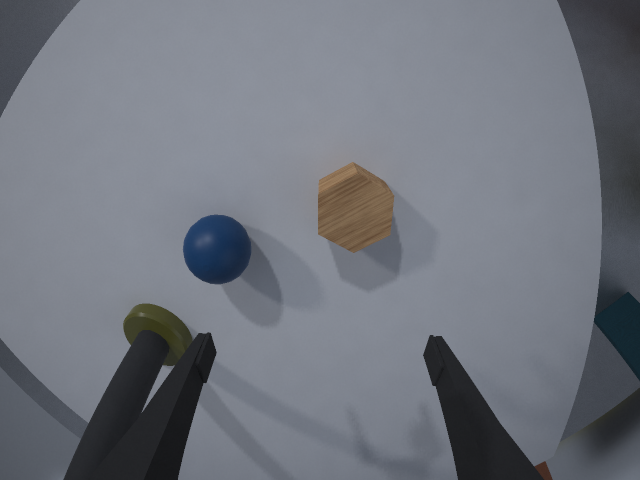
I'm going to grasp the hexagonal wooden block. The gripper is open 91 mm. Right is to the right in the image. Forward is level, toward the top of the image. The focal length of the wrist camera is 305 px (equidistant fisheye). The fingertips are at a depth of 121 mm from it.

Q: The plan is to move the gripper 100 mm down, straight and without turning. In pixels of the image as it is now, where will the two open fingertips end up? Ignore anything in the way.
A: [256, 237] and [386, 239]

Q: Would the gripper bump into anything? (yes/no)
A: no

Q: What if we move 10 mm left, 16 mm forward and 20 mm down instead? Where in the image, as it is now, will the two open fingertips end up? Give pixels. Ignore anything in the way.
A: [198, 284] and [399, 288]

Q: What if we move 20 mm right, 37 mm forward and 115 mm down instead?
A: [284, 179] and [414, 183]

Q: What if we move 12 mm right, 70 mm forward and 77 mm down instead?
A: [260, 140] and [425, 144]

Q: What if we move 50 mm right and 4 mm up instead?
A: [331, 355] and [522, 340]

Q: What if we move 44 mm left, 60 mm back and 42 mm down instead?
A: [189, 354] and [322, 363]

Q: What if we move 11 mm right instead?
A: [238, 344] and [448, 343]

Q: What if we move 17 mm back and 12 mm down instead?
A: [228, 348] and [412, 350]
